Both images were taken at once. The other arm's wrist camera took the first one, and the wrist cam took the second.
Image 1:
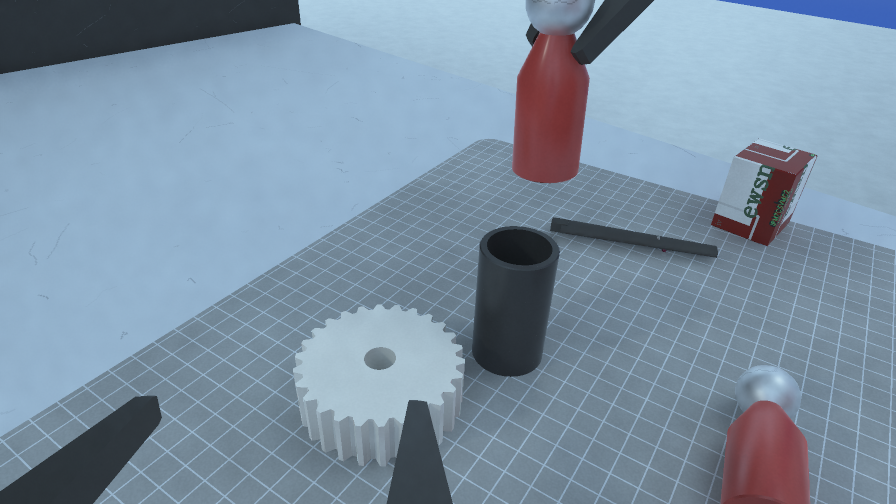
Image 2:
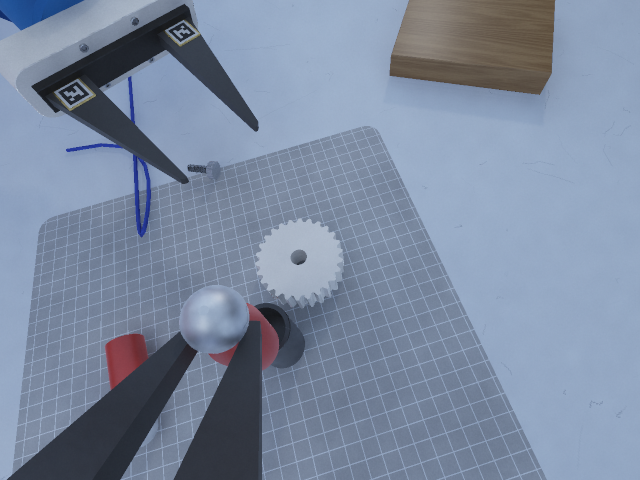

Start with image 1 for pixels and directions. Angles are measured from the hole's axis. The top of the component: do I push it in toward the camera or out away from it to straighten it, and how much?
In toward the camera, 3 degrees
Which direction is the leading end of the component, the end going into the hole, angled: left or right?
right
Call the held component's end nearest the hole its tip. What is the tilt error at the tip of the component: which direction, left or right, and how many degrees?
Right, 3°
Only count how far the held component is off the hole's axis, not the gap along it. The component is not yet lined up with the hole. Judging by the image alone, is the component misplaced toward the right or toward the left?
Toward the right
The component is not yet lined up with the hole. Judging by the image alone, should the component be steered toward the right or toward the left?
Toward the left
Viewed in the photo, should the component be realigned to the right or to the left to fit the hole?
Left
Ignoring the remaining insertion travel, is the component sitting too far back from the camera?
Yes.
